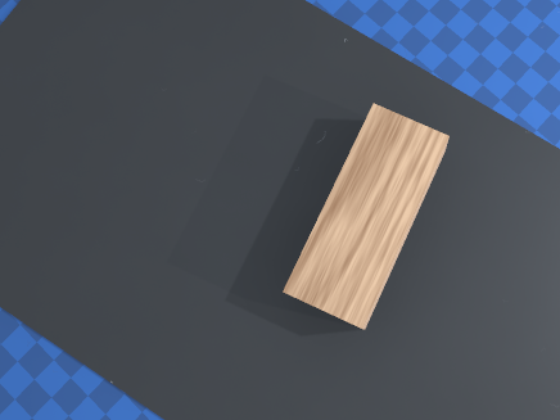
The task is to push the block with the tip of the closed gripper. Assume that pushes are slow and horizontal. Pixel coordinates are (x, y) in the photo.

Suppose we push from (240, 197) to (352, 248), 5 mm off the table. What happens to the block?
It slides, and turns counterclockwise by about 20° (seen from above).

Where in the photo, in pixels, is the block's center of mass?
(369, 216)

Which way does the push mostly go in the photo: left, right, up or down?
right
